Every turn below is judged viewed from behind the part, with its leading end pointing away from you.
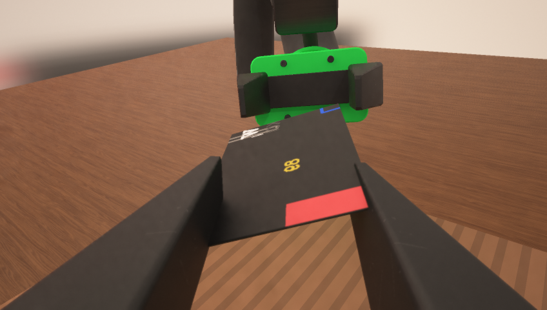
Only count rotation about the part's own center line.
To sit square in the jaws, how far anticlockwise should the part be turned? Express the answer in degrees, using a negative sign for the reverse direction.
-19
